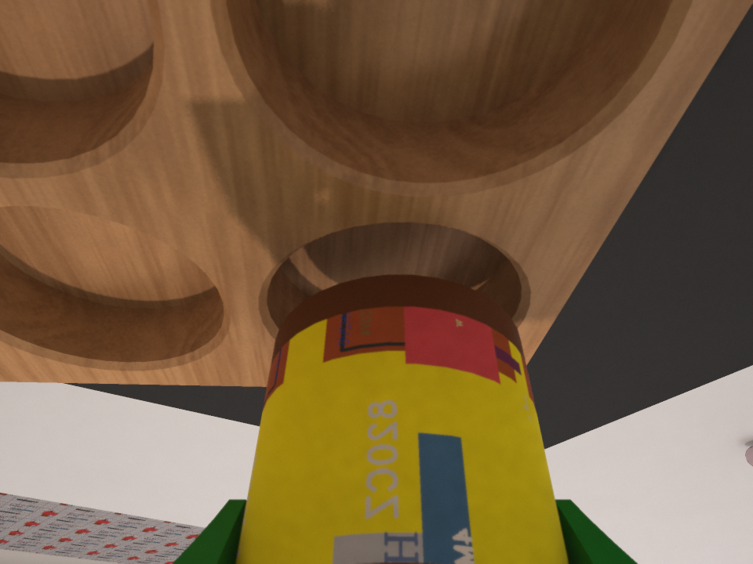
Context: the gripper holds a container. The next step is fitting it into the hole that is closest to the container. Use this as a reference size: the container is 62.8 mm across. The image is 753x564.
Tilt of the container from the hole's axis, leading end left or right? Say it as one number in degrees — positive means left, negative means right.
-1

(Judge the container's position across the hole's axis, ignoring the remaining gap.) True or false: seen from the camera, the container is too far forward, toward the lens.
False

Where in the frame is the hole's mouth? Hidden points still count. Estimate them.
x=394, y=314

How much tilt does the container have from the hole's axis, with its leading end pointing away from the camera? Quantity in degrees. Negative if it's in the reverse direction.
7

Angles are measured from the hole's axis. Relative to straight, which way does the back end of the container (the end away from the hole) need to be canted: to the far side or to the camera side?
Far side

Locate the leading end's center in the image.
x=397, y=353

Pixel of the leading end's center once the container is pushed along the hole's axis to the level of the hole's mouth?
x=395, y=319

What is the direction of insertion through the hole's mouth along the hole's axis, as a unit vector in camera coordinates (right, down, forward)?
[-0.02, -0.80, 0.60]

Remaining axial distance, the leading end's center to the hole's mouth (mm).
10.6 mm

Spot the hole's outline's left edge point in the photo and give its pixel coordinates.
x=269, y=319
